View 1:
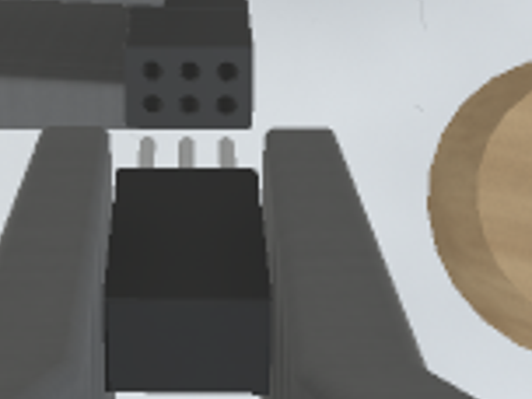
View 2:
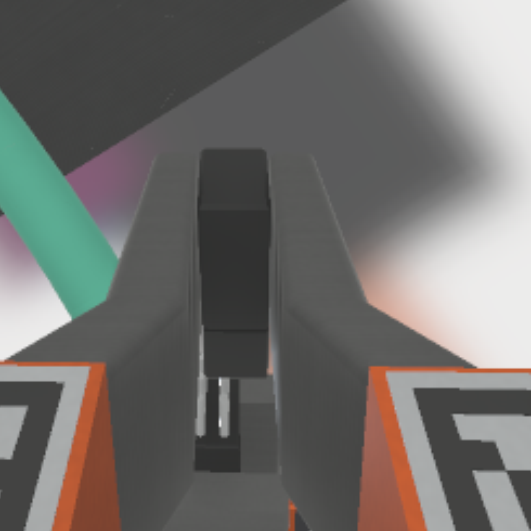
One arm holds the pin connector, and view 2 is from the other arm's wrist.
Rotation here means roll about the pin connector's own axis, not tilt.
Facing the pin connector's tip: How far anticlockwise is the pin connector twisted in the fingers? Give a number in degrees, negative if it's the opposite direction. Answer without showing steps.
0
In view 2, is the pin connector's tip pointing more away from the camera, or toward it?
Toward
